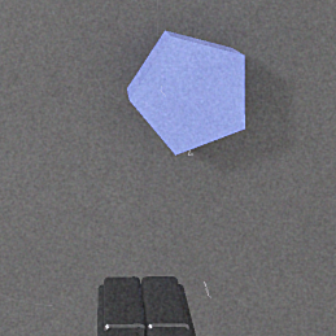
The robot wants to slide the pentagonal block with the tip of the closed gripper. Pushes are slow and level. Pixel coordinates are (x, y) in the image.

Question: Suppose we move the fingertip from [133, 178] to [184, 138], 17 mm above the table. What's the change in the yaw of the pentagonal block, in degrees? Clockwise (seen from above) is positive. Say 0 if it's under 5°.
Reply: -22
